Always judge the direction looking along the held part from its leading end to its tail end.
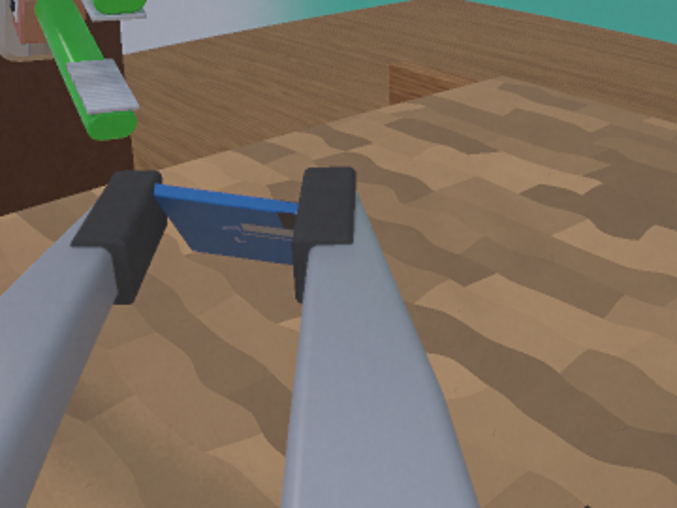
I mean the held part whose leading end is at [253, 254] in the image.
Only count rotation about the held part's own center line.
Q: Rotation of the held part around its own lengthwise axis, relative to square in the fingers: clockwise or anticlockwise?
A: Anticlockwise

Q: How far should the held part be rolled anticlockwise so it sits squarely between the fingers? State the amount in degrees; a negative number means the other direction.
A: -9
